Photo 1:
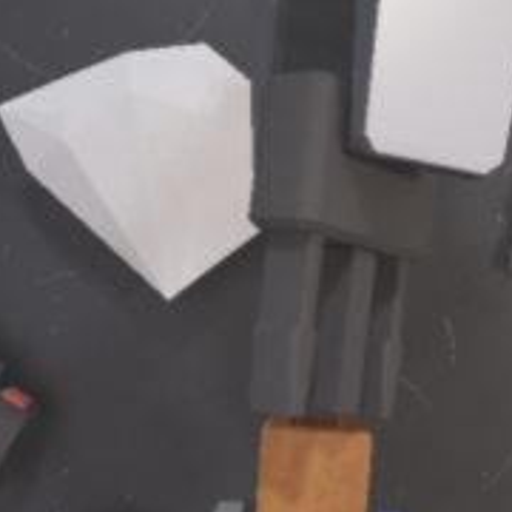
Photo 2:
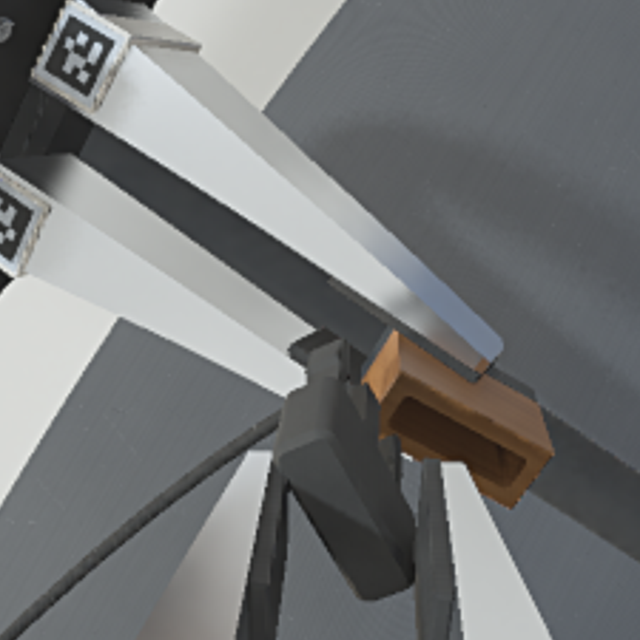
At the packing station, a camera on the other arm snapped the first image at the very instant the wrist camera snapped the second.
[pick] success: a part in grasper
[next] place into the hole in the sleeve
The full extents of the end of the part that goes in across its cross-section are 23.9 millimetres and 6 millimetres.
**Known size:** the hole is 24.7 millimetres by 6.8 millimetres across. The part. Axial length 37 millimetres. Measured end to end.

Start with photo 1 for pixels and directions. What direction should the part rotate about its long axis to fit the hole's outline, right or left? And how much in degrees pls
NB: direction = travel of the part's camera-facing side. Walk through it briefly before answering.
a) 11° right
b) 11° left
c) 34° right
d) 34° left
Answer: Across its leading end, its midline runs from [302, 410] to [346, 417]
Matched to the hole, that would run from [298, 410] to [350, 416]
So it's rolled about 34° left
Answer: c
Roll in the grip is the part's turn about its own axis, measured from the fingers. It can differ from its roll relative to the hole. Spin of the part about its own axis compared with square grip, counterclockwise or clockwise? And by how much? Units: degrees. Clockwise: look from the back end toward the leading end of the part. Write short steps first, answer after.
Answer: Across its leading end, its midline runs from [302, 410] to [346, 417]
Square in the fingers, that would run from [312, 411] to [336, 416]
So it's rolled about 29° counterclockwise
Answer: Counterclockwise, 29°
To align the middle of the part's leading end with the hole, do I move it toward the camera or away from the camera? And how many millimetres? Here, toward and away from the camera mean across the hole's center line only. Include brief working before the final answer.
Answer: Photo 1: leading end at [324, 413], hole at [316, 420]
Photo 2: leading end at [357, 398], hole at [458, 443]
Let g be the gap along the axis, d the offset away from photo 1's camera, and s the offset to the right in photo 1
s ≈ 0.9 mm
In photo 1 it looks 0.9 mm out along the axis: 1.0 g + 0.06 d = 0.9
In photo 2 it looks -15.0 mm across the axis (right is positive): 0.76 d - 0.65 s = -15.0
Solving: g = 2.0 mm, d = -19.0 mm
Answer: Away, 19.0 mm
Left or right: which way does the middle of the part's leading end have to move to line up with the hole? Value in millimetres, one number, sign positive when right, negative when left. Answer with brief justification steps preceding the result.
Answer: Leading end at [324, 413], hole at [316, 420]
Gap along the axis ≈ 2.1 mm
Pushed straight in, it lands at [322, 431]
Its miss has a component of 7.0 px right
Scale that way ≈ 8.03 px/mm
Offset = 7.0 / 8.03 = 0.9 mm
Answer: -0.9
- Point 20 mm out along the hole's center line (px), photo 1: [328, 272]
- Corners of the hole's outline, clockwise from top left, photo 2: [406, 393], [529, 460], [507, 490], [384, 425]
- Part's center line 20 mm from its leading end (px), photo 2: [351, 460]
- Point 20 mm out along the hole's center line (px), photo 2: [467, 504]
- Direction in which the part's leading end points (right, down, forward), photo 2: [0.02, -0.52, 0.85]
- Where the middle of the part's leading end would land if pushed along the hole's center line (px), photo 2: [357, 393]
